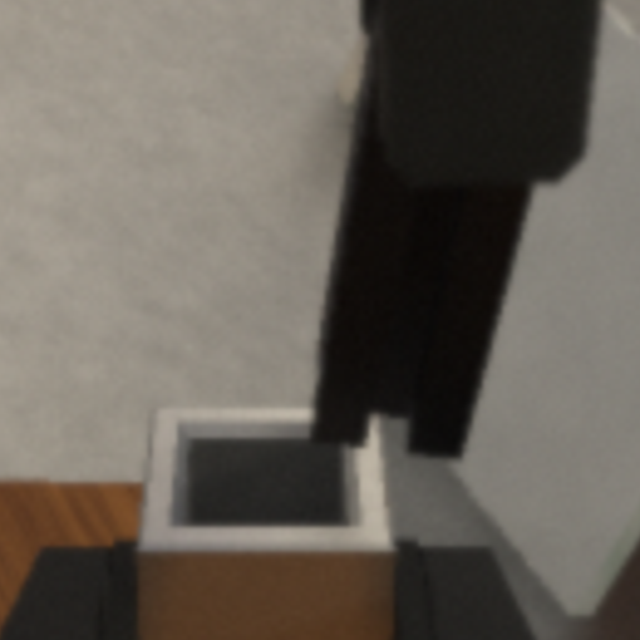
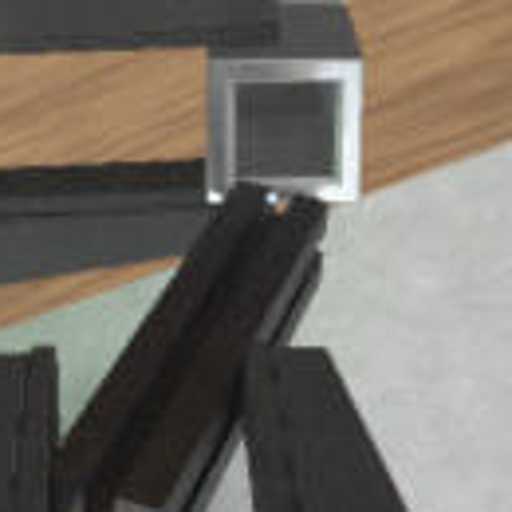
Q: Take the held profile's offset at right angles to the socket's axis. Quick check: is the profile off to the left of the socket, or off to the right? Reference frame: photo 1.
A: It's off to the right.
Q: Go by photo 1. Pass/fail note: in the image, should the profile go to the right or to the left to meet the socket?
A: To the left
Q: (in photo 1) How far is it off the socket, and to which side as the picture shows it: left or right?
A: 8 mm to the right
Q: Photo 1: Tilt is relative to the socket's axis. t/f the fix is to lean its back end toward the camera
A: false
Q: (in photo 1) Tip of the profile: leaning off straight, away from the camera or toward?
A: Away
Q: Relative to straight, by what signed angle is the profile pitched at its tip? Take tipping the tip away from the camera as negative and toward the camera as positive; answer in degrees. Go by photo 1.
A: -19°
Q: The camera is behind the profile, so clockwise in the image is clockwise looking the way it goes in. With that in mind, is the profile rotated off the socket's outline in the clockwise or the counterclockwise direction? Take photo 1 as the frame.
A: It's rotated off in the clockwise direction.
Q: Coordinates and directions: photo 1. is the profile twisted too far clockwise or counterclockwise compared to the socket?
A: clockwise
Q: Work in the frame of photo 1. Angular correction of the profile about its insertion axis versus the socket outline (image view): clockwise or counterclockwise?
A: counterclockwise
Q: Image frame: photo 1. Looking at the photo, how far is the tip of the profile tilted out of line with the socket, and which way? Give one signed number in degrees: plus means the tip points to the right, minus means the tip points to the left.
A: -6°
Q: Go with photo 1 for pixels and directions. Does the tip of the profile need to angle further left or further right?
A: Further right
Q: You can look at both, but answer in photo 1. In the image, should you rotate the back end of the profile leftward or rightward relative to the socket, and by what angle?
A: Leftward, 6°
